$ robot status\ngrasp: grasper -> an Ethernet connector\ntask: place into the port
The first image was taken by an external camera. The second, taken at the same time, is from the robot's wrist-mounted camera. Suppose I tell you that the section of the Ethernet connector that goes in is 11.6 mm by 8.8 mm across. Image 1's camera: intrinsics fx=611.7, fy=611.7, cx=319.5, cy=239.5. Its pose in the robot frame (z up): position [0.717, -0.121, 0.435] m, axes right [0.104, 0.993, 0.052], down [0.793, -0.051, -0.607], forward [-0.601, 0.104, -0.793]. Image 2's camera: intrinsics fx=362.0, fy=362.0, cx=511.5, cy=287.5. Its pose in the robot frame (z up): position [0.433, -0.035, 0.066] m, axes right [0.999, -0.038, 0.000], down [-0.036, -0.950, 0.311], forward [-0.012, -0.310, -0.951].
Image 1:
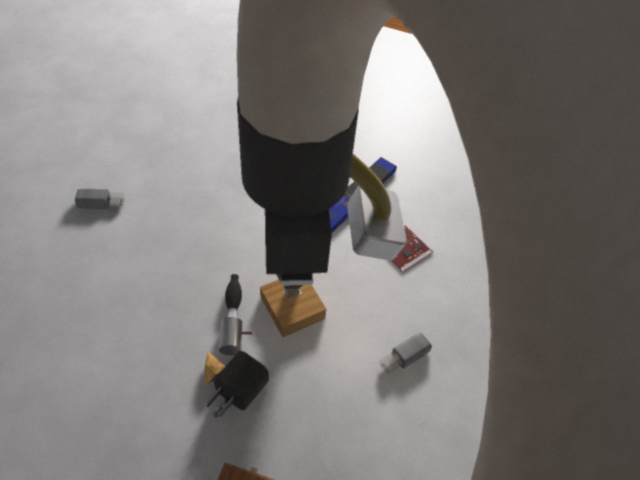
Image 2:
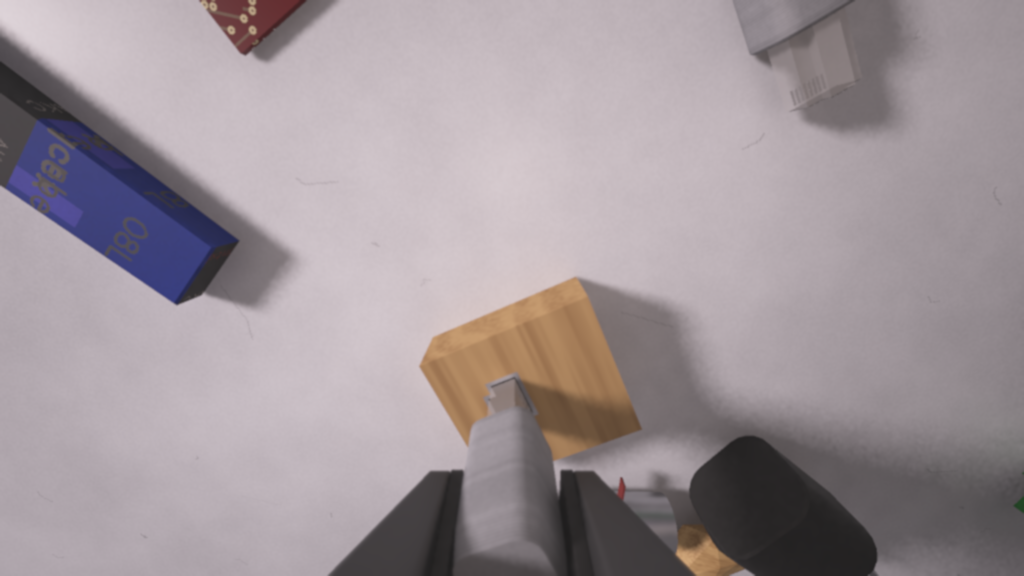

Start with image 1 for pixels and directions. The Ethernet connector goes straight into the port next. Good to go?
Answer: Yes. It's lined up and straight, so guide it straight in.
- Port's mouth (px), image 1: (292, 292)
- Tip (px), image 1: (292, 291)
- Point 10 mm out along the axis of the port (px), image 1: (292, 285)
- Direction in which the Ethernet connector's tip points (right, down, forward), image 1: [-0.05, 0.61, 0.79]
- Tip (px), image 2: (512, 400)
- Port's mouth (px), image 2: (512, 399)
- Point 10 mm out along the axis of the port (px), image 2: (512, 425)
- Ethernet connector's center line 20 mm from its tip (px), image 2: (512, 458)
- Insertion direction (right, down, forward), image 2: [0.00, -0.31, 0.95]
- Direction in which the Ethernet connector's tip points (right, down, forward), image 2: [0.00, -0.32, 0.95]
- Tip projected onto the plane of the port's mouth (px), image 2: (512, 399)
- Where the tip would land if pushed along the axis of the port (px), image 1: (292, 292)
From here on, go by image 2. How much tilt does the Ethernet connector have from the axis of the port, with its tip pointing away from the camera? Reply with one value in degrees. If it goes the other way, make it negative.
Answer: 0
